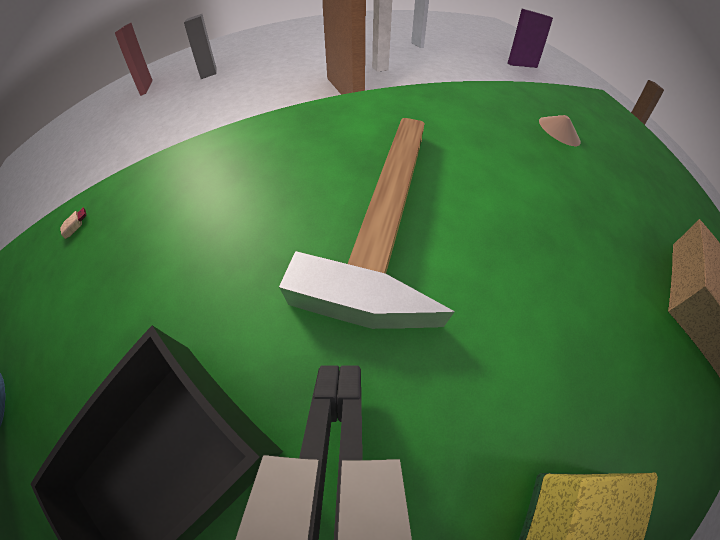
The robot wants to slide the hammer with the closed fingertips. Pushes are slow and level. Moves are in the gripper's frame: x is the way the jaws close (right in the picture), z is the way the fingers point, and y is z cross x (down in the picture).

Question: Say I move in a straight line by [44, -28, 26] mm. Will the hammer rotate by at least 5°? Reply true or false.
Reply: true
